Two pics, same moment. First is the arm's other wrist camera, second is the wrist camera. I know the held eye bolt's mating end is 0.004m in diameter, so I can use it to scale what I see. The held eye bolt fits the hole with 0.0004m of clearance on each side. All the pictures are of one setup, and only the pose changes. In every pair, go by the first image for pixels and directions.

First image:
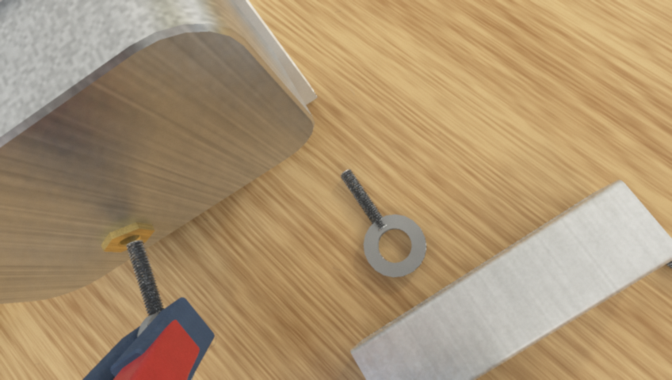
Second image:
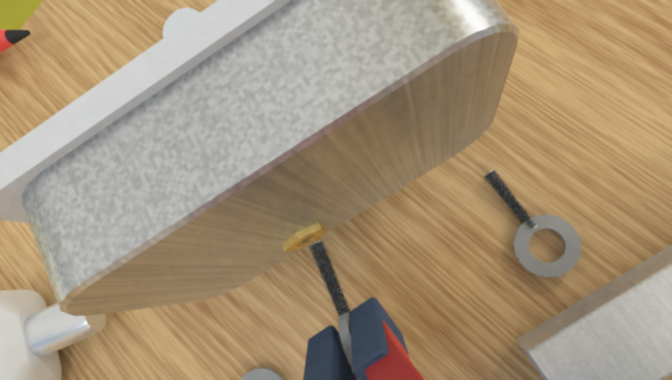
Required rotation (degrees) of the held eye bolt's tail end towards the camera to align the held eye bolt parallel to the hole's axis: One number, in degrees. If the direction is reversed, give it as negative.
+4.6
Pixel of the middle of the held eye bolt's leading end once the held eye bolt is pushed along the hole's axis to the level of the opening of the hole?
[131, 235]
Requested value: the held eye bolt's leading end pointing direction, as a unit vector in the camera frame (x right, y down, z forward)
[-0.39, -0.89, 0.22]
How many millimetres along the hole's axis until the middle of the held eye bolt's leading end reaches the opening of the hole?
2.0 mm

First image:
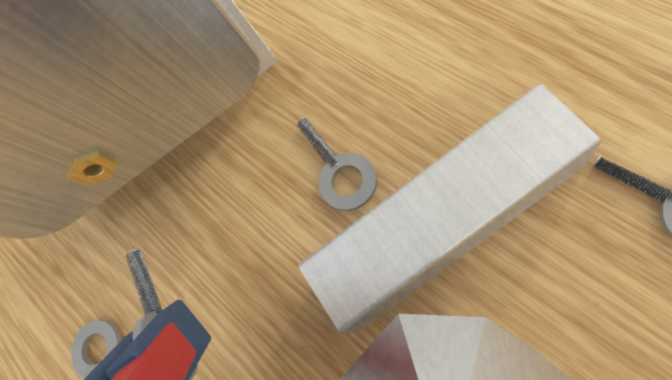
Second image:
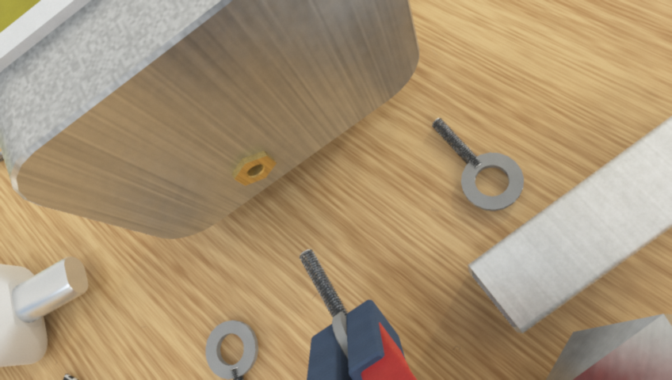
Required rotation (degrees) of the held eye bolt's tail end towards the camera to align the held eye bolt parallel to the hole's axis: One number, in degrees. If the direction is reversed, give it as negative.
-4.1
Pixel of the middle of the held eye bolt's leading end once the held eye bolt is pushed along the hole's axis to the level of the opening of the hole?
[101, 175]
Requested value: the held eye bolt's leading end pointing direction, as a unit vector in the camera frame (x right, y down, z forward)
[-0.48, -0.75, 0.45]
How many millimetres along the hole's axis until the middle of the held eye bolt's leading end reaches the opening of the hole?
25.5 mm

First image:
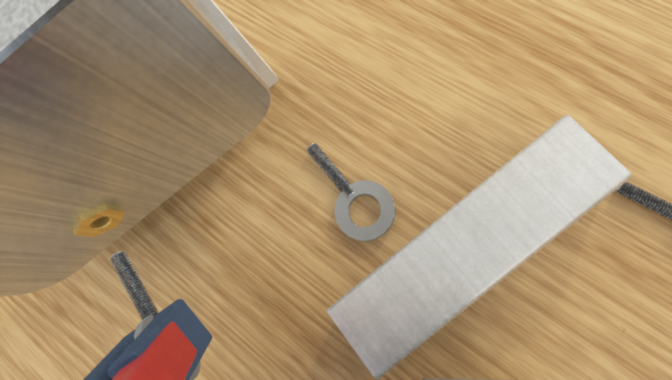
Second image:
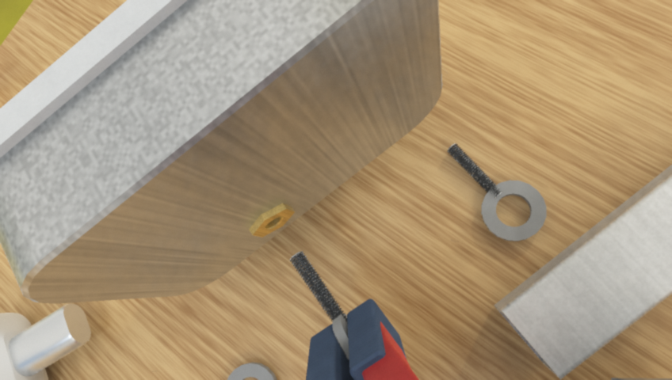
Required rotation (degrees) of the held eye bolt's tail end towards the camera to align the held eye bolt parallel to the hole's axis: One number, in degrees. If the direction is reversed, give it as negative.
-0.3
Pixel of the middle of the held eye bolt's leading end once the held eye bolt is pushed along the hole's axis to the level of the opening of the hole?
[100, 222]
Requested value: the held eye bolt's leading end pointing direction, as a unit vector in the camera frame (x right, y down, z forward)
[-0.57, -0.77, 0.29]
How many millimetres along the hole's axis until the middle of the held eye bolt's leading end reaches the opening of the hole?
9.9 mm

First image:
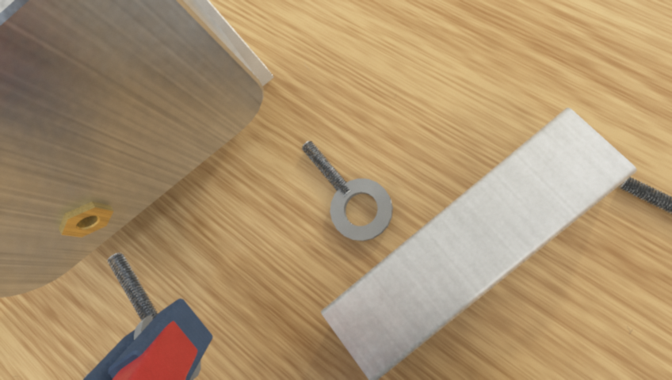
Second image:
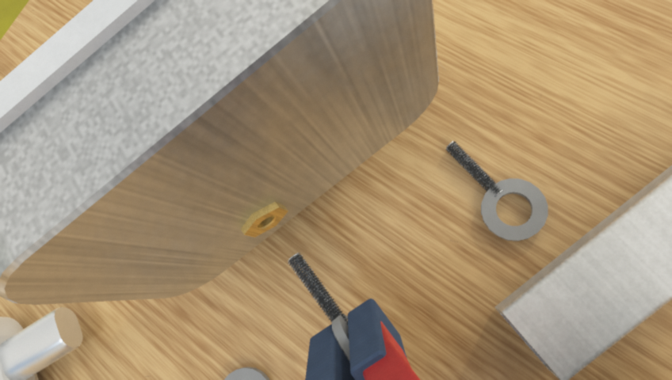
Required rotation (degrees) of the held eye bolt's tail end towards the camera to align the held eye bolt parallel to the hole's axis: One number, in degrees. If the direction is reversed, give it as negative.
+0.1
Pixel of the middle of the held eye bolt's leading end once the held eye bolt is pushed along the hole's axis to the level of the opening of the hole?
[98, 224]
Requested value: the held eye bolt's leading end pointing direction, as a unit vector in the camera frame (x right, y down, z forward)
[-0.60, -0.75, 0.28]
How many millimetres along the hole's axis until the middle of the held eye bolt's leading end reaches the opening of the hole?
10.0 mm

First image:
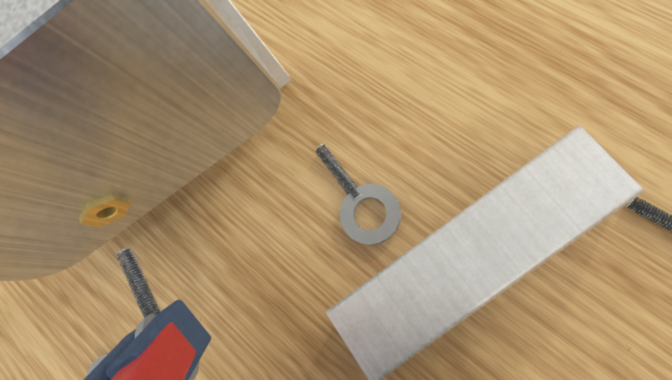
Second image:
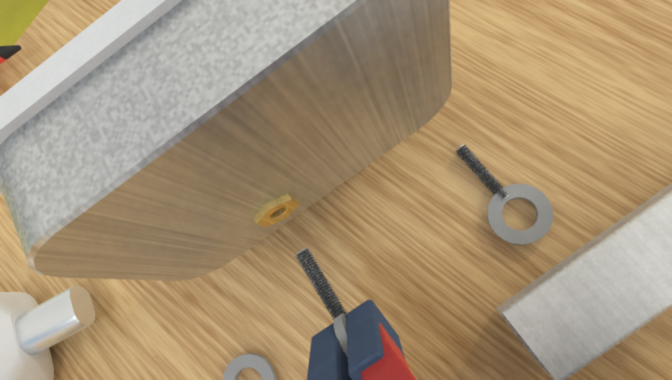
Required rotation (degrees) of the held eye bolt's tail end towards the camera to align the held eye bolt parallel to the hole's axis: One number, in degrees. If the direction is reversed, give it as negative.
0.0
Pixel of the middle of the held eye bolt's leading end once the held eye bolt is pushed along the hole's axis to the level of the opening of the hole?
[106, 213]
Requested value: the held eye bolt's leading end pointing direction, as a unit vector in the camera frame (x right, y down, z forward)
[-0.52, -0.79, 0.31]
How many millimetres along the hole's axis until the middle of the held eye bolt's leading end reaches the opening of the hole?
11.4 mm
